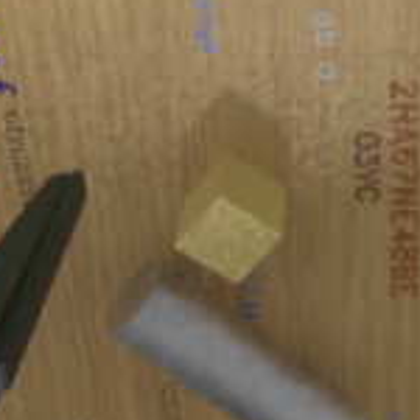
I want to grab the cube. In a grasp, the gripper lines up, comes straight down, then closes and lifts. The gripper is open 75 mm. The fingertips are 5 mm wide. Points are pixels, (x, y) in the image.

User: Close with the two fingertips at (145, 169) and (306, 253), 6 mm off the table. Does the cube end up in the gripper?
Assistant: Yes.
